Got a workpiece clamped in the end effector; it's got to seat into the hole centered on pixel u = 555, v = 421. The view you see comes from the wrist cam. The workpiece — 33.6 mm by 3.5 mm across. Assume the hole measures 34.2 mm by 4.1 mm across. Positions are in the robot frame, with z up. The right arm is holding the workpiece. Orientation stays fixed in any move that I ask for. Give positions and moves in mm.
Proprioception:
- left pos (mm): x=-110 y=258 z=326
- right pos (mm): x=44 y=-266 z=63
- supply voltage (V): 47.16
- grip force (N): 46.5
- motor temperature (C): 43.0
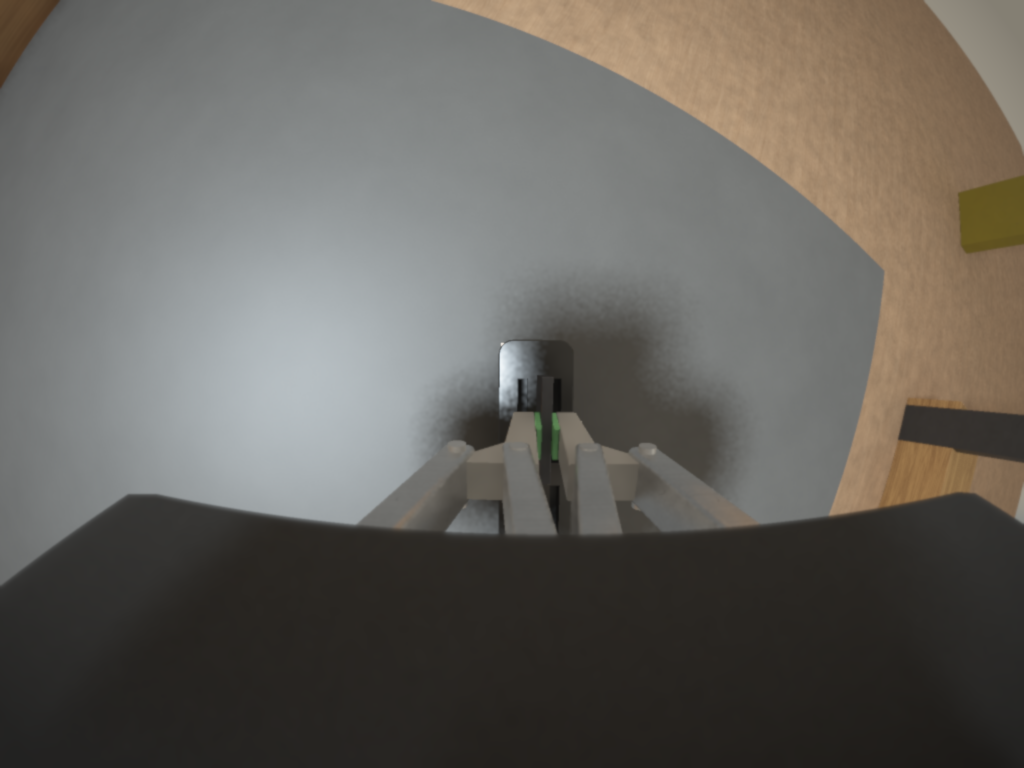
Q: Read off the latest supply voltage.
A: 47.16 V
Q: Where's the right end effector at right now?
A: x=44 y=-266 z=63
